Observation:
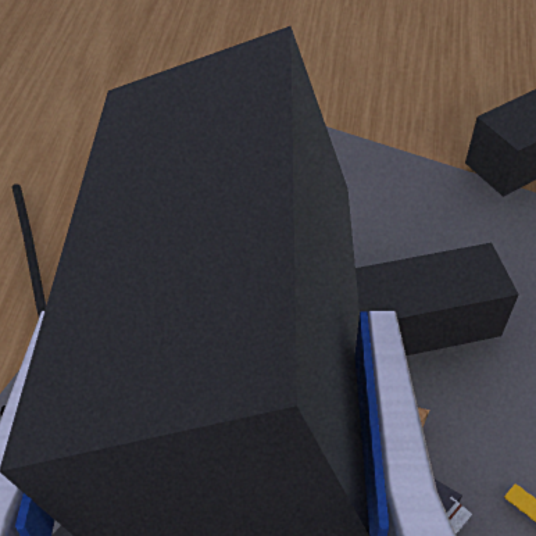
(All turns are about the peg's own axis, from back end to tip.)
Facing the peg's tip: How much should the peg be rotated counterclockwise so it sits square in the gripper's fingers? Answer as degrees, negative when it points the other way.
19.7

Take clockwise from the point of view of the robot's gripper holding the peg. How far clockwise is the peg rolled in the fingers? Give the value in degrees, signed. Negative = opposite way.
-19.7
